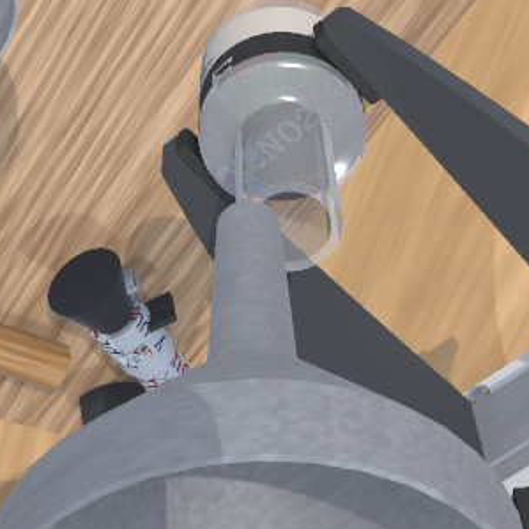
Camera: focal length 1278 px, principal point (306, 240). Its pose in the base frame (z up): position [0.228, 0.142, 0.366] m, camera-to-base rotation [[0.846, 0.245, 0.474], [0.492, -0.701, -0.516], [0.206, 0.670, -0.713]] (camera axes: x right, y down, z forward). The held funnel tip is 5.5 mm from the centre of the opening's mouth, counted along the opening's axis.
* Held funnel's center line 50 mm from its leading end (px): (254, 461)
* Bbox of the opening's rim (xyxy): [248, 192, 331, 261]
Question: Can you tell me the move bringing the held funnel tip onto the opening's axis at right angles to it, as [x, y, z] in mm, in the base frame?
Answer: [7.2, -0.2, 1.6]
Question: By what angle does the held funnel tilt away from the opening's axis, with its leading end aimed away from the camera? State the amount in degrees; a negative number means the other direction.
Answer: 0
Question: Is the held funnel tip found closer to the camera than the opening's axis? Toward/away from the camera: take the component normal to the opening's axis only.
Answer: Yes
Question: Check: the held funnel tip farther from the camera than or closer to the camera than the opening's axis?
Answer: Closer
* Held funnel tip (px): (248, 227)
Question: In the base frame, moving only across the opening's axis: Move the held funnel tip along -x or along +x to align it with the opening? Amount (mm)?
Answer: +x, 7.2 mm
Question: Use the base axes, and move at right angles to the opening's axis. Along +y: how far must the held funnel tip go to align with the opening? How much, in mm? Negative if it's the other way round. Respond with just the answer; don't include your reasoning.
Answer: -0.2
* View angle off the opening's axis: 33°
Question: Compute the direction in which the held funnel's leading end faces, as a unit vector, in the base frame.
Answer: [0.22, -0.07, -0.97]
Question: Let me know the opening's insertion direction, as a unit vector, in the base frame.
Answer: [0.22, -0.08, -0.97]
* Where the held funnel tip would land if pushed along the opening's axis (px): (248, 207)
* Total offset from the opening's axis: 7.3 mm
